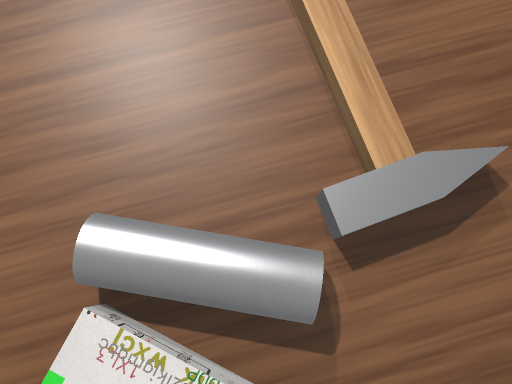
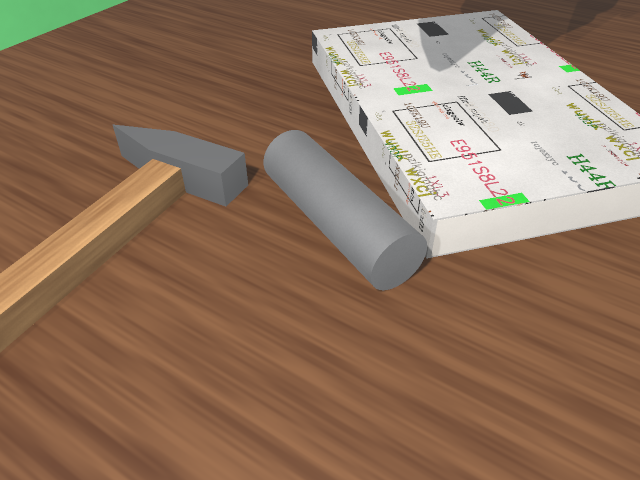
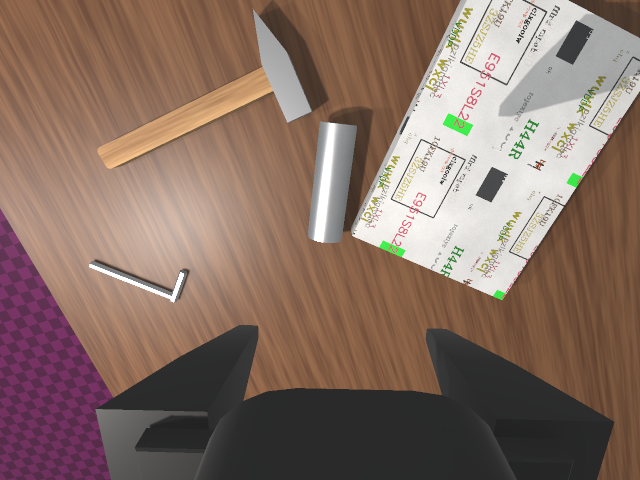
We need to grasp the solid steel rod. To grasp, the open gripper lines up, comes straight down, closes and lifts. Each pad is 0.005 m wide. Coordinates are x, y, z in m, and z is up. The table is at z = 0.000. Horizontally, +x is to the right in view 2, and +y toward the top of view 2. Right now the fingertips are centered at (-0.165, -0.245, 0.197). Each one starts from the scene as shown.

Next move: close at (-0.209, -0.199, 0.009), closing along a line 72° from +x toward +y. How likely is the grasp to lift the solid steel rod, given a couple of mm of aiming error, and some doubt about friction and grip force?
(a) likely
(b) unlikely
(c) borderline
b

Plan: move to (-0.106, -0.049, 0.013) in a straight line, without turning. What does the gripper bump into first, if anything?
The book
